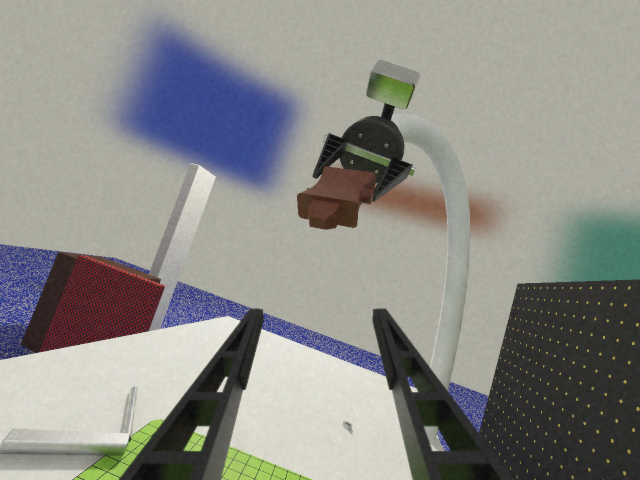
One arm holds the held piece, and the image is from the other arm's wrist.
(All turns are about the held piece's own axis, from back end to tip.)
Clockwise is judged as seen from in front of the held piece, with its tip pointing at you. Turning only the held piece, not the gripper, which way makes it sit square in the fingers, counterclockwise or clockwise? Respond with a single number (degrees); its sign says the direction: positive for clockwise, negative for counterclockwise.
14.6
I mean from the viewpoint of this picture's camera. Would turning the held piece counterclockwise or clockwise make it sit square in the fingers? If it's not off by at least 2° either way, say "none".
Clockwise
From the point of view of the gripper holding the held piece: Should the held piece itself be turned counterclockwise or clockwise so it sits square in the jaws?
Counterclockwise
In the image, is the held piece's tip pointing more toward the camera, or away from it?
Toward
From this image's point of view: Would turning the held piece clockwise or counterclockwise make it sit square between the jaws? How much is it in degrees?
Clockwise, 14.6°
